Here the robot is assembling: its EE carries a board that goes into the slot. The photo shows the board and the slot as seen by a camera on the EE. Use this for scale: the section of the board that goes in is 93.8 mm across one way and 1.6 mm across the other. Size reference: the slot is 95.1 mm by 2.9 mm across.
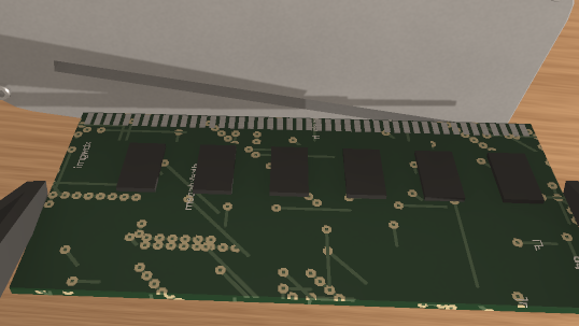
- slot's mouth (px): [274, 99]
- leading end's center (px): [304, 120]
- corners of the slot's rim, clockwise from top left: [59, 61], [478, 125], [473, 134], [59, 72]
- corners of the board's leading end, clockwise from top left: [94, 111], [518, 122], [516, 128], [95, 117]
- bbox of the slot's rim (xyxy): [59, 61, 478, 134]
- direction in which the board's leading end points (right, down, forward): [0.04, -0.61, 0.79]
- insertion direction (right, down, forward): [0.02, -0.61, 0.79]
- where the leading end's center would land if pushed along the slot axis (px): [303, 100]
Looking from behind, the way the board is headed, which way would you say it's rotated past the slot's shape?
Counterclockwise.
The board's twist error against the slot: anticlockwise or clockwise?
The twist error is anticlockwise.
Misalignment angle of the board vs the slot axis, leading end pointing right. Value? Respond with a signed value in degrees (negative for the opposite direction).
1
